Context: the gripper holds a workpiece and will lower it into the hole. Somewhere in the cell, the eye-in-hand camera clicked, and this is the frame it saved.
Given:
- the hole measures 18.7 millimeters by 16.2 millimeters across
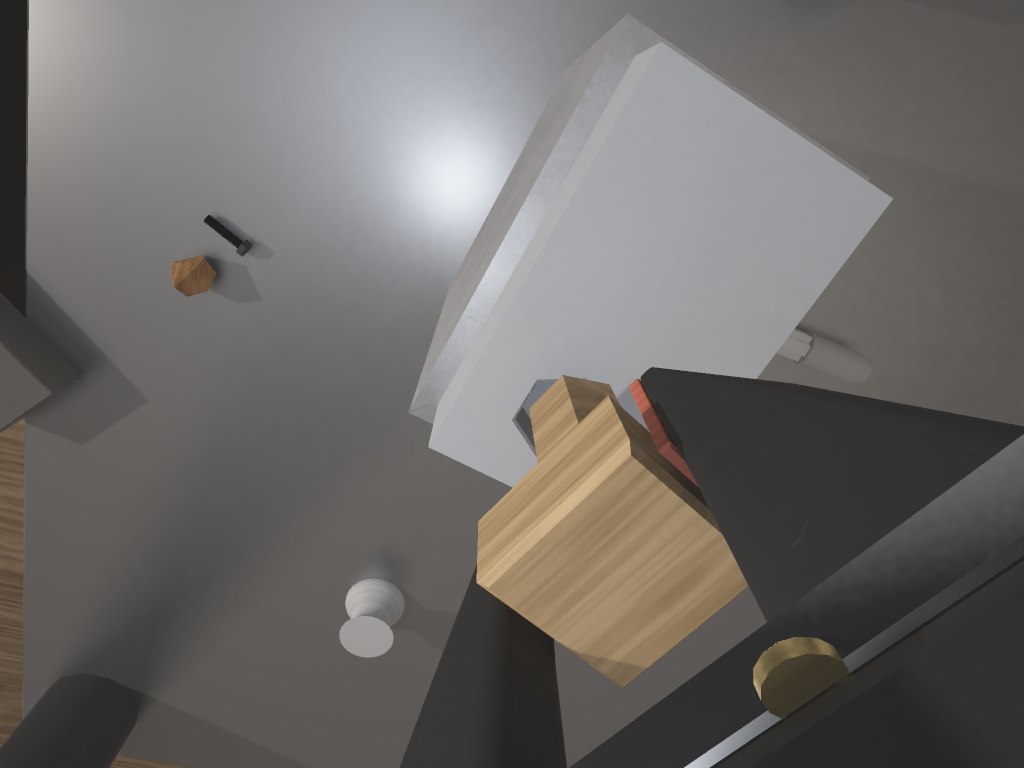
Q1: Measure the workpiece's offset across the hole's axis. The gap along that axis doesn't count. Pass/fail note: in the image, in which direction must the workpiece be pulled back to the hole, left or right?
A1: Left

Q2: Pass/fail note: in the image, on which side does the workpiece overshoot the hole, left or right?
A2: Right

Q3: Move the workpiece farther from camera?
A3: Yes

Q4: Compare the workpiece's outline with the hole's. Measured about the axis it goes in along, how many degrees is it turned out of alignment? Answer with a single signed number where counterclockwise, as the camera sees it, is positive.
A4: -13 degrees

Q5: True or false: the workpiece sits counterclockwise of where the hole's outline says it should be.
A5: False.
